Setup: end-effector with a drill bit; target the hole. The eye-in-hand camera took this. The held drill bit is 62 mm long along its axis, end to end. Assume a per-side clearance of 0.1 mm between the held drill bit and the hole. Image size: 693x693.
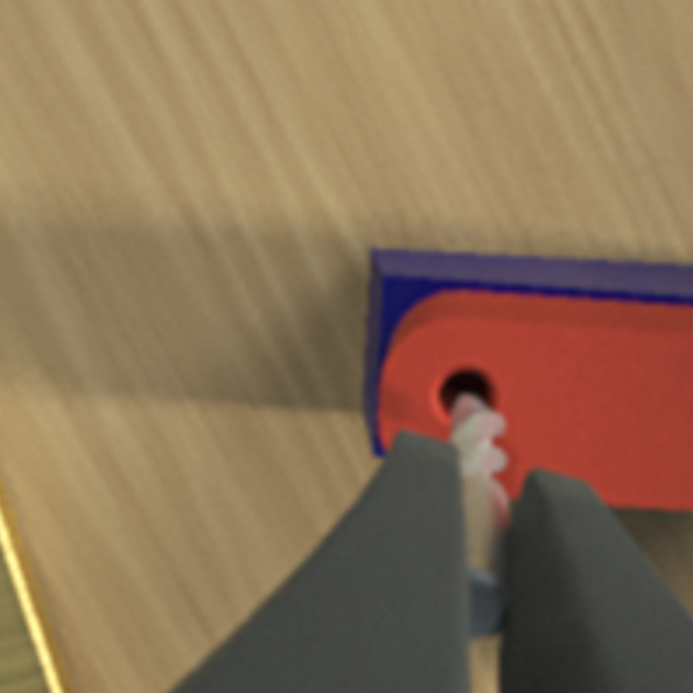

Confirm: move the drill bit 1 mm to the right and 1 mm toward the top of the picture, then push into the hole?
Not yet. That move goes the wrong way. Shift the drill bit 1 mm to the left and 1 mm toward the top of the picture. Then slide it straight in.

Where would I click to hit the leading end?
(478, 416)

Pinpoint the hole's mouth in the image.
(464, 397)

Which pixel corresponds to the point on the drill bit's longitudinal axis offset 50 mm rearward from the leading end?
(472, 557)

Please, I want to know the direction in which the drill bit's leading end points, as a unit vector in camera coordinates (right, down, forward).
[0.01, -0.26, 0.97]

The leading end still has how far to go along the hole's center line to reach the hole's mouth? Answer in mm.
Can't tell exactly from nearly end-on: roughly 0 to 9 mm. A look from the side would settle it.

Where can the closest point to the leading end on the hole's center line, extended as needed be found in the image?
(464, 404)

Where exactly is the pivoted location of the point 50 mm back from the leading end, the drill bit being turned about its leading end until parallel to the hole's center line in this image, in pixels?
(475, 558)

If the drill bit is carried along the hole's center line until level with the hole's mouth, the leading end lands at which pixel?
(478, 409)
